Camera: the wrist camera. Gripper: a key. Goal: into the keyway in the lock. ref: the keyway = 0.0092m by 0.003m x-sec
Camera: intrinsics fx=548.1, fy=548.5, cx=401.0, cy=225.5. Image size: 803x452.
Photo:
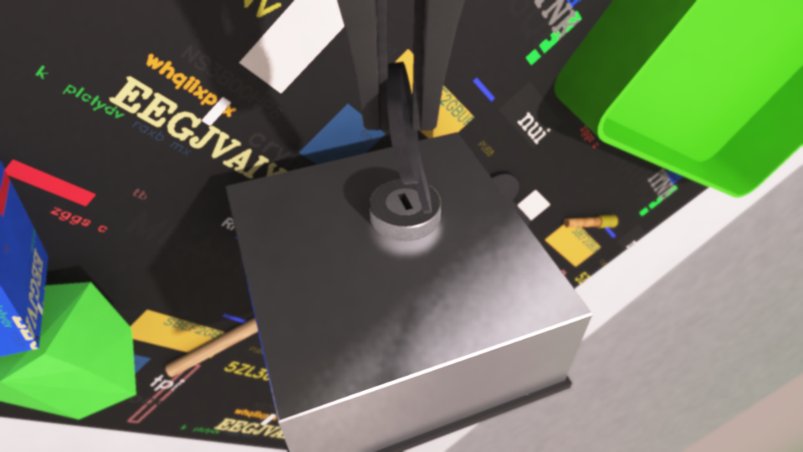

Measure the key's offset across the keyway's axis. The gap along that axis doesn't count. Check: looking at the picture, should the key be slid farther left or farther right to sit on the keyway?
Farther left
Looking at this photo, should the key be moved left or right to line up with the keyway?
It should be moved left.
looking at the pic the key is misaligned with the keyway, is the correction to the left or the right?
to the left
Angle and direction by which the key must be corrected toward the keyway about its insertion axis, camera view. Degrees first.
20.5° counterclockwise
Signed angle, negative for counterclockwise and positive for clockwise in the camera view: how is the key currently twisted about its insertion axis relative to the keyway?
20.5°
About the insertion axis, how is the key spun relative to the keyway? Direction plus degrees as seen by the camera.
CW 20.5°
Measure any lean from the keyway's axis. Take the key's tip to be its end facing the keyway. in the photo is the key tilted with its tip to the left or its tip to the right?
right
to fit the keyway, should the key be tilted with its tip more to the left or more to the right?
left
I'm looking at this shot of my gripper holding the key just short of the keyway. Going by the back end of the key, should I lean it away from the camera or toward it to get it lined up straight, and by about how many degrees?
Away from the camera, 18.0°
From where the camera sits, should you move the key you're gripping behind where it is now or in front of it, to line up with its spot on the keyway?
Behind
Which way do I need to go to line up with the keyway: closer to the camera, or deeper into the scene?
Deeper into the scene.
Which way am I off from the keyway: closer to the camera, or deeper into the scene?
Closer to the camera.
